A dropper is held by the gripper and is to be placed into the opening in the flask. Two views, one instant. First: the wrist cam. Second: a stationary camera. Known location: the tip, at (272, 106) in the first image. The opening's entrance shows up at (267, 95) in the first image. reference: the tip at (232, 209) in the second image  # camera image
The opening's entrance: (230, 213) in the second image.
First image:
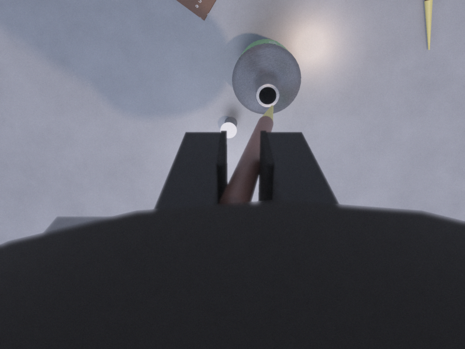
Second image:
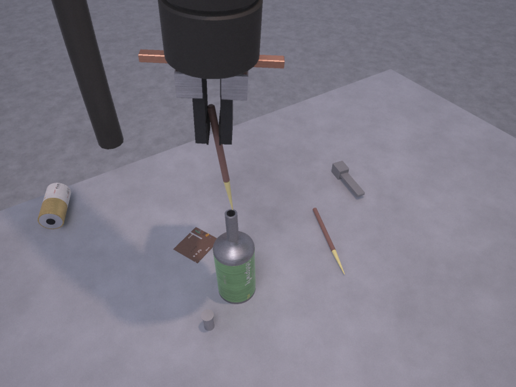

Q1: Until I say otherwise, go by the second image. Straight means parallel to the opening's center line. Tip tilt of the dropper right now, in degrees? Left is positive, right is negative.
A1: -5°
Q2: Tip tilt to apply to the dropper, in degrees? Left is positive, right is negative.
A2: +5°
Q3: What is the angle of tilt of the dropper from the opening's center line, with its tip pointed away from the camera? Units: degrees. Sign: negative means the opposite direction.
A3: -2
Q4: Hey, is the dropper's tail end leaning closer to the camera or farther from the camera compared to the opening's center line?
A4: farther
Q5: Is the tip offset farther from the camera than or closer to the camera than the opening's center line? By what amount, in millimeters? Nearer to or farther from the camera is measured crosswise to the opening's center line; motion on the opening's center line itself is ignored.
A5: 3.8 mm closer
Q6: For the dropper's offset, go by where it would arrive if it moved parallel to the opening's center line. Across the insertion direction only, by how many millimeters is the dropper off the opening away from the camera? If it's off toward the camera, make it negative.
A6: -3.8 mm
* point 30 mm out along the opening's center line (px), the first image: (268, 108)
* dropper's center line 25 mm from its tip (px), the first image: (268, 116)
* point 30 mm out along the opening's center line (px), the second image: (229, 191)
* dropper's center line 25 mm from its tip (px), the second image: (228, 190)
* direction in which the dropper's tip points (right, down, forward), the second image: [0.11, 0.73, 0.67]
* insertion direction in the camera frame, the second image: [0.01, 0.72, 0.70]
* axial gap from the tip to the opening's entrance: 9.0 mm
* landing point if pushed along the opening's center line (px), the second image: (233, 215)
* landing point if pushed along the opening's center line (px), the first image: (271, 102)
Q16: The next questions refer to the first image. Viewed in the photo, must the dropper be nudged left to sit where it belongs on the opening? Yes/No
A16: Yes
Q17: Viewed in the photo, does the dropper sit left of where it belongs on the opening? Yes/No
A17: No
